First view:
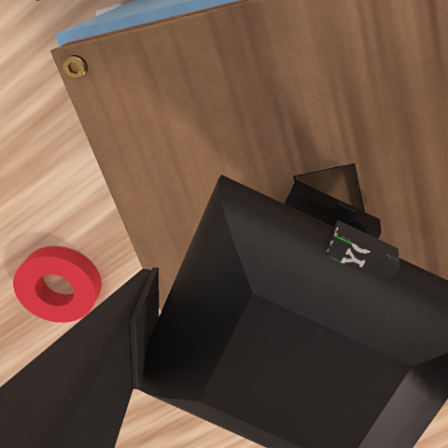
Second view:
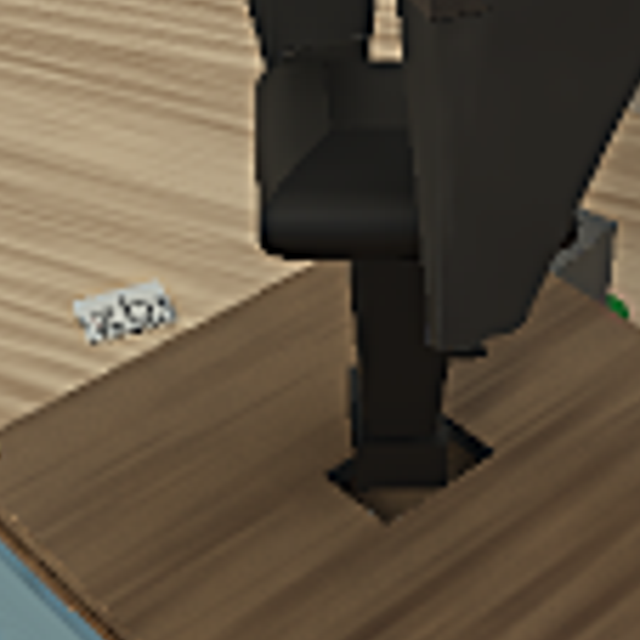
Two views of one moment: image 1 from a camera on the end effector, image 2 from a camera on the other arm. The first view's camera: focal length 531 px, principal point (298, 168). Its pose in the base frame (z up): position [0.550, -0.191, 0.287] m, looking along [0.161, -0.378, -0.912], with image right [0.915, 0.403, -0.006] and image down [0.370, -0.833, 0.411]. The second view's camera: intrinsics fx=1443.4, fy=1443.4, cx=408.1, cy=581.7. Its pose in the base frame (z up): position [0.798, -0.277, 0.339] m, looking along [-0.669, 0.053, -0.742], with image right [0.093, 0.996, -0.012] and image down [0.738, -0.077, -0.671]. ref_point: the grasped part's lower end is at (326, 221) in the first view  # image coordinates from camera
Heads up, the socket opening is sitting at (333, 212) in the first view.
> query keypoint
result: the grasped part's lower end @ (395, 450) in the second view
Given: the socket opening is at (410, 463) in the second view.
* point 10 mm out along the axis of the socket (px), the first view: (335, 228)
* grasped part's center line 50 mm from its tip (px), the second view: (402, 212)
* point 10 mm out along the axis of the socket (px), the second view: (409, 425)
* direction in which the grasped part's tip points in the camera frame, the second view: [-0.03, 0.77, 0.64]
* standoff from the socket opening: 2.3 mm
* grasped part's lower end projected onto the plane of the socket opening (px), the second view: (395, 459)
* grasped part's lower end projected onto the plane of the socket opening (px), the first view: (325, 217)
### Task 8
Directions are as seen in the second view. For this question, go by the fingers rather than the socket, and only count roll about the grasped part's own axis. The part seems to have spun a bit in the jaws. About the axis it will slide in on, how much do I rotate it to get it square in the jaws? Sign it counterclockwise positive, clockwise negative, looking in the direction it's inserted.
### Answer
20°
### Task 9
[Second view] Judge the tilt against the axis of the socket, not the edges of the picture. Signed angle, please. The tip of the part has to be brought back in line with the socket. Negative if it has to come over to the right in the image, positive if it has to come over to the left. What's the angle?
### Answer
-2°
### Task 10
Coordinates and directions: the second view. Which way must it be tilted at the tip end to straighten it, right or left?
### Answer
right
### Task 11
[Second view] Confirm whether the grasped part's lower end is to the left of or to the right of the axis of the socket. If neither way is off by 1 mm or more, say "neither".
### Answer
left
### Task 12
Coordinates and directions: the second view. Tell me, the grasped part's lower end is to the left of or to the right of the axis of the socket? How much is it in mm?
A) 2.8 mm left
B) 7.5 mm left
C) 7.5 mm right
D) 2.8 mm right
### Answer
A
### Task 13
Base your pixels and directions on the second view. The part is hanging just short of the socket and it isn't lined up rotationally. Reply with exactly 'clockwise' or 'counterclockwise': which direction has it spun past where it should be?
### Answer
counterclockwise
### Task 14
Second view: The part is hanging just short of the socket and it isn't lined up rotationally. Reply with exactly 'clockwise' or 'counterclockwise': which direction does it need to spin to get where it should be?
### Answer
clockwise
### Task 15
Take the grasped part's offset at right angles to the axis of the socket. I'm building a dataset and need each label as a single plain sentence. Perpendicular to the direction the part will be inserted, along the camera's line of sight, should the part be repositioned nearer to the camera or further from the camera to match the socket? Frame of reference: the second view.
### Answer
It should be repositioned nearer to the camera.
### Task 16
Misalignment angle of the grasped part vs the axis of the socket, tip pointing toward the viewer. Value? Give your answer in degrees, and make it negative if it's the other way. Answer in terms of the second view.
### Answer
+8
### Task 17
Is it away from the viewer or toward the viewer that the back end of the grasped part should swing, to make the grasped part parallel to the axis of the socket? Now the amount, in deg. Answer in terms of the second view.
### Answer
toward, 8 degrees
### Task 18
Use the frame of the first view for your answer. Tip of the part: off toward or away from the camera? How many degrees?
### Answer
Away, 7°
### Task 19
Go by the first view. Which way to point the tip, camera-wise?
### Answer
Toward the camera.
